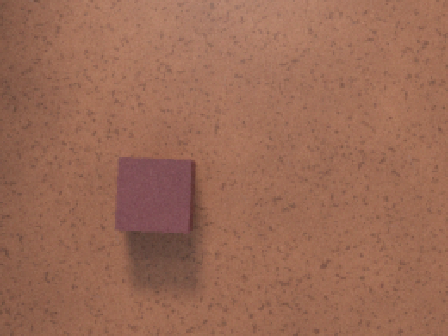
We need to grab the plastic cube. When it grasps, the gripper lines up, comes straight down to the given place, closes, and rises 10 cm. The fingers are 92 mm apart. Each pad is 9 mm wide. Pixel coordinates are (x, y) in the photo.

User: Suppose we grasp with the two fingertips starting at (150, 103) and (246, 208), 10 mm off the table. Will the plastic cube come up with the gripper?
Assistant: No
